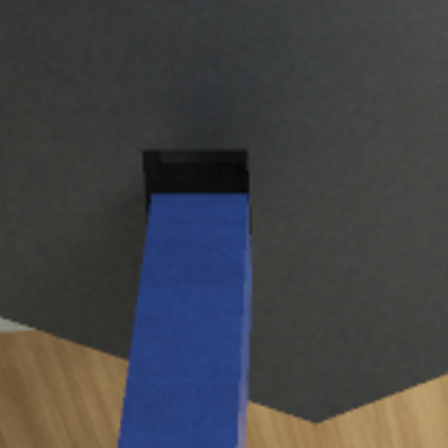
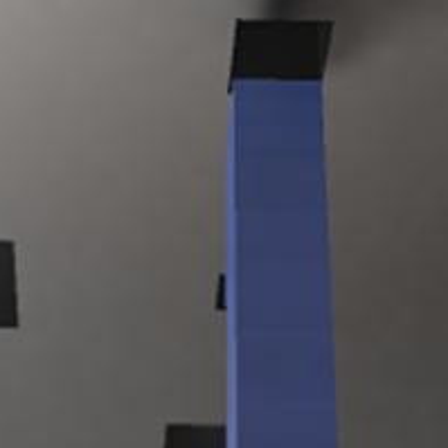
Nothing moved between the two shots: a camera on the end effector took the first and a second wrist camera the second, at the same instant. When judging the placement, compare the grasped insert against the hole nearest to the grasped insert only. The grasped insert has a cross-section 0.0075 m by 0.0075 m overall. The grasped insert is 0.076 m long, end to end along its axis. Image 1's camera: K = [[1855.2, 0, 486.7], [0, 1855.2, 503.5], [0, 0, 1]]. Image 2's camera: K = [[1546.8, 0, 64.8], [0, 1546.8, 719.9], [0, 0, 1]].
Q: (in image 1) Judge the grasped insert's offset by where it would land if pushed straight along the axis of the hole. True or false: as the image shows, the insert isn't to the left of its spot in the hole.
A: True
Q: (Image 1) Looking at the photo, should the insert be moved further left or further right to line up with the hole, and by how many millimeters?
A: Further left, 1 mm
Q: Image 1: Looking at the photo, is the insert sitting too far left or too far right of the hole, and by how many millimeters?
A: Too far right, 1 mm
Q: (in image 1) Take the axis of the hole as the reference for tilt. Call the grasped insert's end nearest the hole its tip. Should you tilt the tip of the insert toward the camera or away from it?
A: away
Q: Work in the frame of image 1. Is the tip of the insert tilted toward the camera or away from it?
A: toward
